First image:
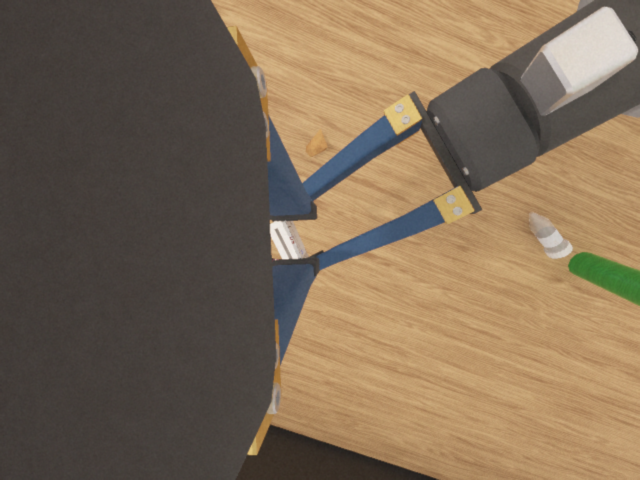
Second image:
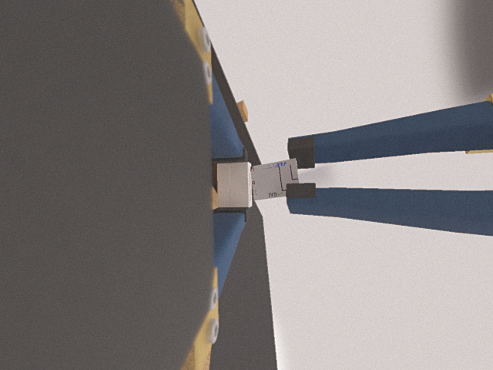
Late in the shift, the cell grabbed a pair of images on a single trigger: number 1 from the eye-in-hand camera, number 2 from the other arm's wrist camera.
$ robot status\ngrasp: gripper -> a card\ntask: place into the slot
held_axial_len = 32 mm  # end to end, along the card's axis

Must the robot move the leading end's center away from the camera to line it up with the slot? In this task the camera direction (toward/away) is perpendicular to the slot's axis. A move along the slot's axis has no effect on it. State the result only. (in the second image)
Yes
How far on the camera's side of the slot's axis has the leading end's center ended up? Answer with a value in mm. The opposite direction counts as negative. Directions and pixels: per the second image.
13.5
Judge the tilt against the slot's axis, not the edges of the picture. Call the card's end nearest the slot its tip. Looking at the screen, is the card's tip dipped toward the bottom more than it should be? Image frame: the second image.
Yes
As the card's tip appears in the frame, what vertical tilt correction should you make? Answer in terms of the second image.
Tip tilted up
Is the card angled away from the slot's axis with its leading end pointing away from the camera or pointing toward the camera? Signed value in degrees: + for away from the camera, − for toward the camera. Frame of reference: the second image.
8
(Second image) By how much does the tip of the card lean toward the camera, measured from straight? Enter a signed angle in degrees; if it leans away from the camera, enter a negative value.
-8°
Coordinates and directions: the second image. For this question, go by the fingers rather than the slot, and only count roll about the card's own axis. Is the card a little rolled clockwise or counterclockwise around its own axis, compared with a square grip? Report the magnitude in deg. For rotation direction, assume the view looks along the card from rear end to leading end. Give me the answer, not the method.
Counterclockwise, 21°
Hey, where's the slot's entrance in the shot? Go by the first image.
(283, 243)
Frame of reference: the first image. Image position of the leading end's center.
(297, 235)
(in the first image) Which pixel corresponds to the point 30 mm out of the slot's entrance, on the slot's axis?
(266, 247)
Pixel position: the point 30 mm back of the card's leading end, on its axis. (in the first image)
(292, 240)
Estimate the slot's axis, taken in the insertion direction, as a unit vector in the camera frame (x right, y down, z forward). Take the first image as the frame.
[0.20, -0.06, 0.98]
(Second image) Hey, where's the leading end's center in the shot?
(252, 183)
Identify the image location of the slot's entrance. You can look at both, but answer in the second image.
(250, 184)
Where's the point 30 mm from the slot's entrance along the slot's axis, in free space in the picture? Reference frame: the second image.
(289, 183)
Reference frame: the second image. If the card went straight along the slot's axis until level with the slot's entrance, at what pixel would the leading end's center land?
(246, 183)
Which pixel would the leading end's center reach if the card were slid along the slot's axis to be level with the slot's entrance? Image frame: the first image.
(299, 235)
